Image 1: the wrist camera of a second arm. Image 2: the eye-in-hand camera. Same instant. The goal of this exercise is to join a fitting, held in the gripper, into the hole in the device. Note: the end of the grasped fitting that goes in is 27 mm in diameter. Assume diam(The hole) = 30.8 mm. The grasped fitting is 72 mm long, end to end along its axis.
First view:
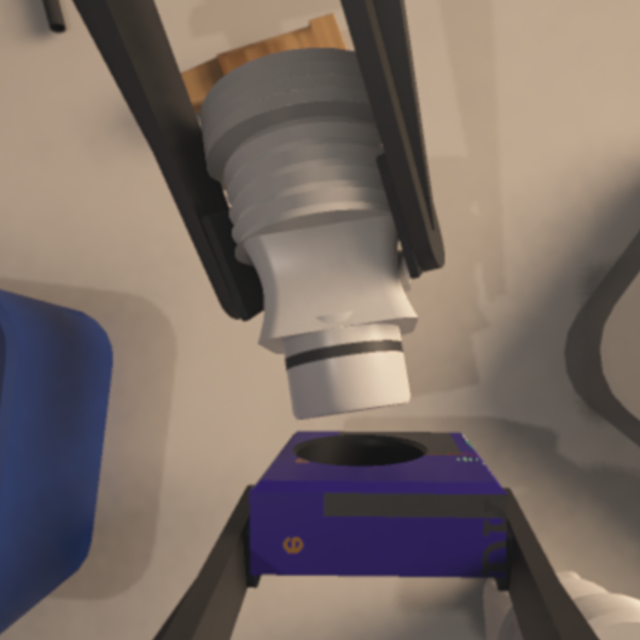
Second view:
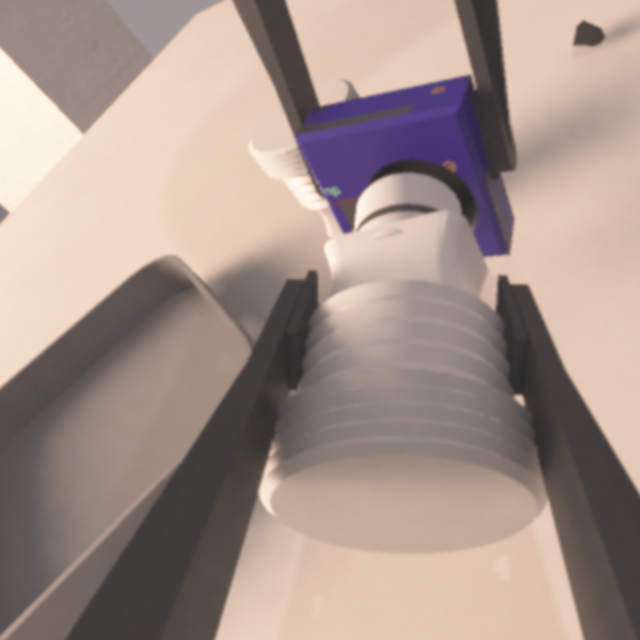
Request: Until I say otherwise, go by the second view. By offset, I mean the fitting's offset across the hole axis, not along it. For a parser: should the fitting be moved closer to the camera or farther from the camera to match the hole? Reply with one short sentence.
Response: It should be moved farther from the camera.
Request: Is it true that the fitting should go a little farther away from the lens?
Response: Yes
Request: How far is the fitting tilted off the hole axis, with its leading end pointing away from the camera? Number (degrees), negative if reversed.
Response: -3
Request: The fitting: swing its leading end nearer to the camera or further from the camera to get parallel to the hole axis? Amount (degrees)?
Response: Further, 3°
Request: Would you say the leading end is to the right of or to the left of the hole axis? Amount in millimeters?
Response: Left, 2.8 mm
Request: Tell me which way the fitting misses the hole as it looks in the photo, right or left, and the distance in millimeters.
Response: Left, 2.8 millimeters
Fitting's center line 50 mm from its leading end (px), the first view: (320, 200)
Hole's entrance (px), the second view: (420, 207)
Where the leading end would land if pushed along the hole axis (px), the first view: (352, 455)
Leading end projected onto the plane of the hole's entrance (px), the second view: (417, 186)
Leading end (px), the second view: (408, 209)
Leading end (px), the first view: (352, 411)
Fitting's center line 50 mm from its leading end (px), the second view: (405, 390)
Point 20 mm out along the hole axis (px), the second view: (404, 255)
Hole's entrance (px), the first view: (360, 448)
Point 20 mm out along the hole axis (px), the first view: (360, 366)
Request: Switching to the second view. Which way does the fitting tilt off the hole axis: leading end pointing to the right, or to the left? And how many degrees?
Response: Left, 13°
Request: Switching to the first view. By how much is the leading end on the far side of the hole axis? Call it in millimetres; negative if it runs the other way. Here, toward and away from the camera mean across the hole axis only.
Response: -7.2
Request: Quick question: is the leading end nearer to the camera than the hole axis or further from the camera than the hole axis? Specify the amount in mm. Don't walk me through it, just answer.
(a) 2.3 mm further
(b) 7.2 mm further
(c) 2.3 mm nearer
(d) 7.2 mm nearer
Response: d
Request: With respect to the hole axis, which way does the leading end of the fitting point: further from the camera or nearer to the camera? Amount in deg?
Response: Nearer, 10°
